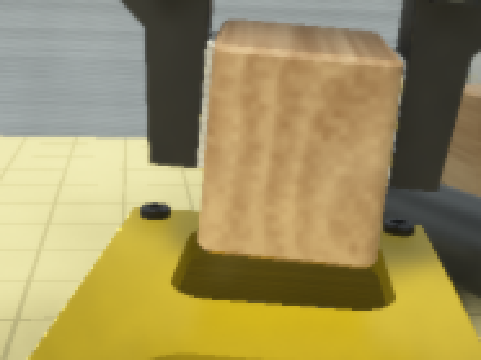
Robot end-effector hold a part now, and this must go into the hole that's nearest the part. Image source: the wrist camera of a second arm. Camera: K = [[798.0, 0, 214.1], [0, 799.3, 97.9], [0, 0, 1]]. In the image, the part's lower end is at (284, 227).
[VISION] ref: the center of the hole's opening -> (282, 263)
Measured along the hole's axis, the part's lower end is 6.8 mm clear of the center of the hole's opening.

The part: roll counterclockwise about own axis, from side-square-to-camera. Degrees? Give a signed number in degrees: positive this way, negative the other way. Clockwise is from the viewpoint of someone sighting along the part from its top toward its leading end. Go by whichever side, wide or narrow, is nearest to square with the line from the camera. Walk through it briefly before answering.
Across its leading end, its midline runs from (207, 219) to (362, 234)
Square to the camera, that would run from (208, 217) to (362, 236)
So it's rolled about 4° counterclockwise
Final answer: 4
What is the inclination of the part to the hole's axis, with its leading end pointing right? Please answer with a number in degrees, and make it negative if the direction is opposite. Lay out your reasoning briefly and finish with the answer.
Leading end at (284, 227)
30 mm back along its center line: (303, 51)
If it were straight, that would be at (293, 48)
The difference has a component of 10.2 px right
At about 6.26 px/mm, that's 10.2 / 6.26 = 1.6 mm
Its top leans asin(1.6 / 30) = 3° that way, so its leading end points left
Final answer: -3
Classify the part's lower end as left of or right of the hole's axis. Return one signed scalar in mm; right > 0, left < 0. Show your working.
Leading end at (284, 227), hole at (282, 263)
Gap along the axis ≈ 6.8 mm
Pushed straight in, it lands at (282, 265)
Its miss has a component of 0.1 px left
Scale that way ≈ 5.91 px/mm
Offset = 0.1 / 5.91 = 0.0 mm
Final answer: 0.0
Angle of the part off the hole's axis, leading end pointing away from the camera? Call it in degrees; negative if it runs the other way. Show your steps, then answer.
If it were straight, the part would be seen about 72° from end-on
It's seen about 67° from end-on
Its top leans 72 - 67 = 5° towards the camera, so its leading end points away from the camera
Final answer: 5
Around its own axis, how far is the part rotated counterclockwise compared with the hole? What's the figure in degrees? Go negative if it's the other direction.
2
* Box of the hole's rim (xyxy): [164, 224, 401, 313]
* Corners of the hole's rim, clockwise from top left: (193, 224), (377, 237), (401, 313), (164, 296)
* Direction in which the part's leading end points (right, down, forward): [-0.08, 0.97, 0.24]
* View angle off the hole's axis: 70 deg
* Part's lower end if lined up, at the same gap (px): (284, 225)
